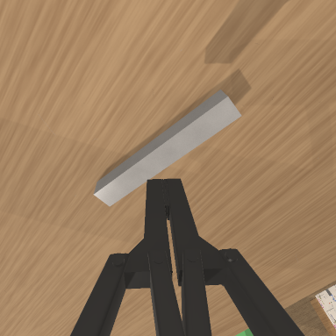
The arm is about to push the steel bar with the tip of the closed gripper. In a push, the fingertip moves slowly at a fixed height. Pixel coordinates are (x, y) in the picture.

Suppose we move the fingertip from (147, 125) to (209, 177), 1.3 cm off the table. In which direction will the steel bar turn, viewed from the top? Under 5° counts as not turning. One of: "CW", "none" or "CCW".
CW
